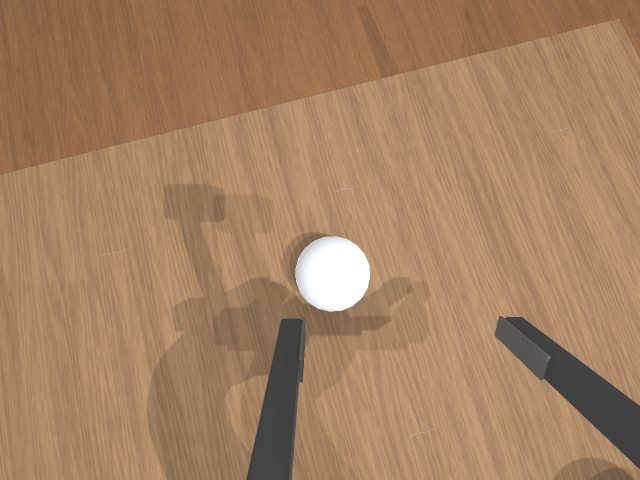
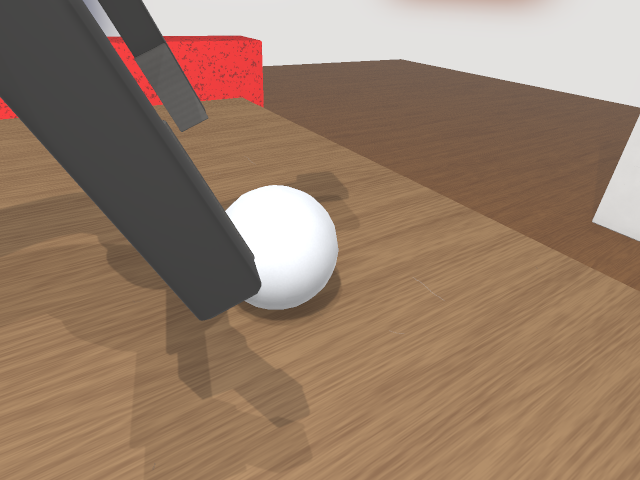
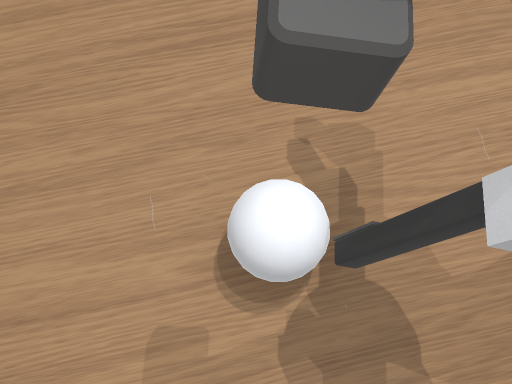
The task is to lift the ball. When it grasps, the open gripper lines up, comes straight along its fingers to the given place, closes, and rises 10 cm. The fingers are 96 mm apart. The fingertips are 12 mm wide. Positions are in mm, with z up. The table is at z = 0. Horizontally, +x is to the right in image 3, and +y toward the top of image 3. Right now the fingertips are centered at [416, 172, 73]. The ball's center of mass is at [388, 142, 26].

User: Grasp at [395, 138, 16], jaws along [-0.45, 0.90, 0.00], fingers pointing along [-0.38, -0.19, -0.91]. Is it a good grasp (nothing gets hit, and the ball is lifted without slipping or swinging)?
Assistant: Yes.
